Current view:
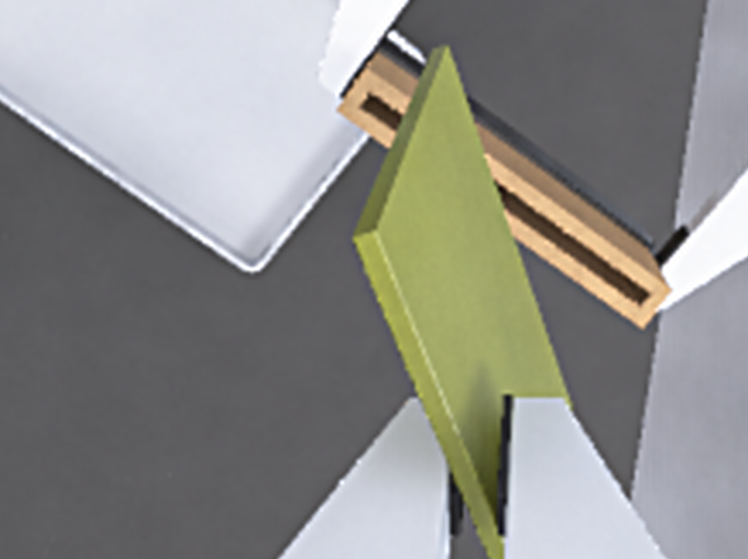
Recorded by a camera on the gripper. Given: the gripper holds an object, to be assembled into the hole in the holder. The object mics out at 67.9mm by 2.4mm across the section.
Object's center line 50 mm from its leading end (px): (492, 398)
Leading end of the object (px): (506, 237)
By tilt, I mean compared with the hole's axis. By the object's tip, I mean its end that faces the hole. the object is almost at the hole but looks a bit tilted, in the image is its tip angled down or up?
its tip is angled up.
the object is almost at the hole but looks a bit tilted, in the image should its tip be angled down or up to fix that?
its tip should be angled down.
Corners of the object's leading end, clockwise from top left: (434, 52), (448, 47), (569, 399), (557, 402)
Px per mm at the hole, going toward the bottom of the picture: 5.0
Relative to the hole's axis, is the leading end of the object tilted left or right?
Right
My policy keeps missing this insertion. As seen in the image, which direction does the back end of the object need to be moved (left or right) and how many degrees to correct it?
Right, 5 degrees
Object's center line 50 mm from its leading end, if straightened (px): (528, 350)
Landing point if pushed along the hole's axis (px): (498, 193)
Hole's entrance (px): (510, 202)
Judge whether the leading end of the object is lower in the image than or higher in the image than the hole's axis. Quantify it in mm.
Higher, 1.8 mm
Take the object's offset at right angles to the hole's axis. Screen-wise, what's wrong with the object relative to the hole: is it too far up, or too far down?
It's too far up on the screen.
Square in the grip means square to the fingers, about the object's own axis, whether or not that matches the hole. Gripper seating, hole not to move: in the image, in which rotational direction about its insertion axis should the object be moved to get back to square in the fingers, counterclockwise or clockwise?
Clockwise
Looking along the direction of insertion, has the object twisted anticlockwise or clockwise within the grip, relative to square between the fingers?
anticlockwise
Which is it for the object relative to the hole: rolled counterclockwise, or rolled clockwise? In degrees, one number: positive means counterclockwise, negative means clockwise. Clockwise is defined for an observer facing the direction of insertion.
-35
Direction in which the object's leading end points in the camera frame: [-0.02, -0.50, 0.86]
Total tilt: 9°
